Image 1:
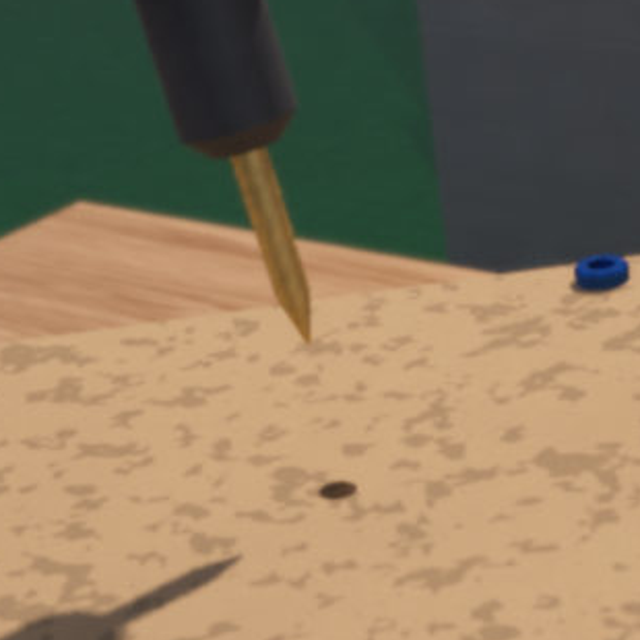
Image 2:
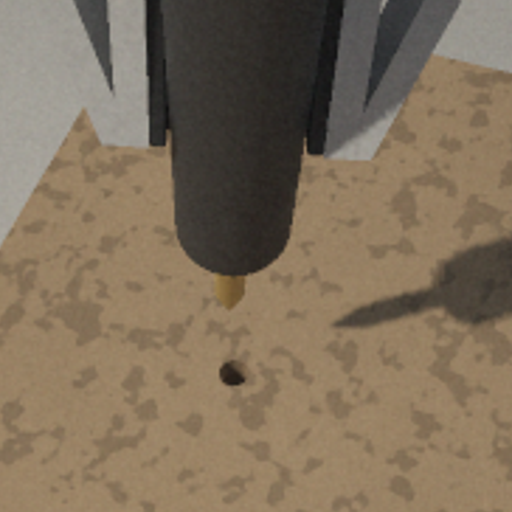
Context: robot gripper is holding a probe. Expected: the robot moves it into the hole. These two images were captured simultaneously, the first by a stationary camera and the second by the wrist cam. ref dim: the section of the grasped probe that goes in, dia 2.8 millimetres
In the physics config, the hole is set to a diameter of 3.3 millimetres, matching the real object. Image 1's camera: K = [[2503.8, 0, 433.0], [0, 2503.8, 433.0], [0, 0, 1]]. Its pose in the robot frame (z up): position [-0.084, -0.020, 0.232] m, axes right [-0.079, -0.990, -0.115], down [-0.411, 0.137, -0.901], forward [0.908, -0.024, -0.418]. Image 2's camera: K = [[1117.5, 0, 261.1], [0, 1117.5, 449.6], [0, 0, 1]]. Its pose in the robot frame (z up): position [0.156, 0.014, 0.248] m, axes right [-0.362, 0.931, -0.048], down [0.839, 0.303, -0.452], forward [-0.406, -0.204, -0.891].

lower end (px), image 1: (308, 342)
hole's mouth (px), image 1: (337, 490)
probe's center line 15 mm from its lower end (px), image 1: (251, 163)
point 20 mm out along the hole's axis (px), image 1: (304, 262)
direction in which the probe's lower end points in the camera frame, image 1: [0.28, 0.92, 0.27]
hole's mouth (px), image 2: (233, 373)
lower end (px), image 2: (229, 308)
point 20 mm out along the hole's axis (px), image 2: (218, 263)
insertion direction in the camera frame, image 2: [0.05, 0.45, 0.89]
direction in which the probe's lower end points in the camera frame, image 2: [-0.05, 0.26, 0.96]
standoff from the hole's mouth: 13.1 mm
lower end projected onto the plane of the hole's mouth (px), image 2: (237, 376)
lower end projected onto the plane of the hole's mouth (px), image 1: (330, 490)

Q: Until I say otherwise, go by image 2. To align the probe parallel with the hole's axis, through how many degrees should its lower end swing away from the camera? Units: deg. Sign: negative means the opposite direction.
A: -12

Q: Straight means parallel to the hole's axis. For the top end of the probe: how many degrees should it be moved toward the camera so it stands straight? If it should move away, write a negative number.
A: -12°

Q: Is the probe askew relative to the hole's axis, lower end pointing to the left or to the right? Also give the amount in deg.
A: left, 4°

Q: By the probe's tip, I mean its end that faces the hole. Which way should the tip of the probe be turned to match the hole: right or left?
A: Right

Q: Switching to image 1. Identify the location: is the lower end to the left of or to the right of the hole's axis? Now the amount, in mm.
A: left, 0.6 mm
